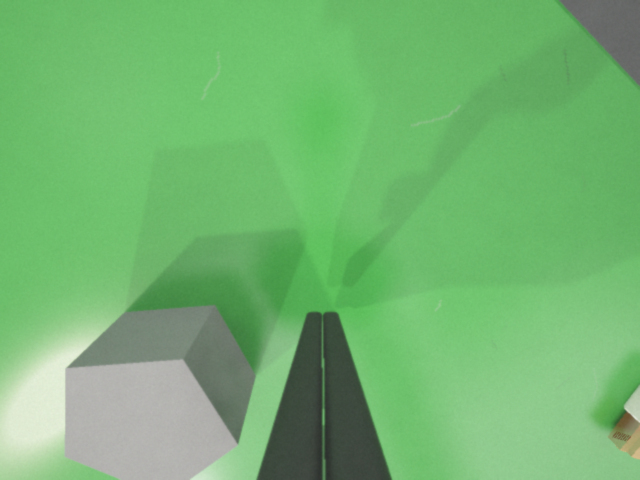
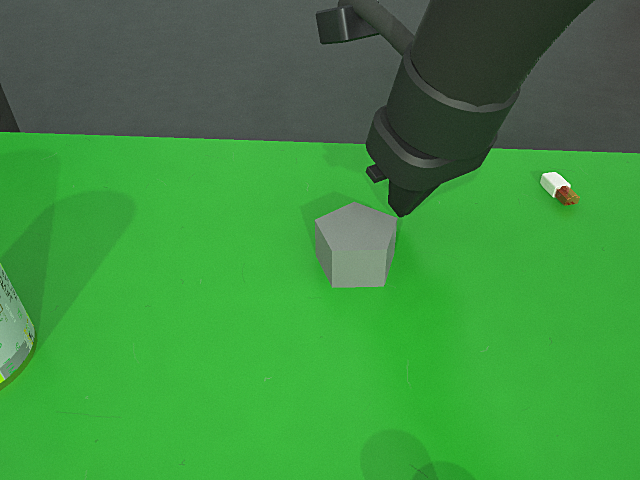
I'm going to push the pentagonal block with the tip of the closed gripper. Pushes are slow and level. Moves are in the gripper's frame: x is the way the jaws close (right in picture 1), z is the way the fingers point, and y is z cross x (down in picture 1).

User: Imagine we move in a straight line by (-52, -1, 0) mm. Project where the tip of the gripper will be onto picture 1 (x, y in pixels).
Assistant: (174, 324)

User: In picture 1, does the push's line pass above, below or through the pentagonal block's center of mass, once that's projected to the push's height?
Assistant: Above it

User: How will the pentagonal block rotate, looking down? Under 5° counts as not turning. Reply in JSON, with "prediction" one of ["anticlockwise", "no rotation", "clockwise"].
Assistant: {"prediction": "anticlockwise"}

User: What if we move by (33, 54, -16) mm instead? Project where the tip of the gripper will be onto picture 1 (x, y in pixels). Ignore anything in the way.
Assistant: (404, 442)

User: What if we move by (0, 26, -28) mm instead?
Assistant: (323, 444)

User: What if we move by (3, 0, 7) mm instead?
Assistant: (331, 309)
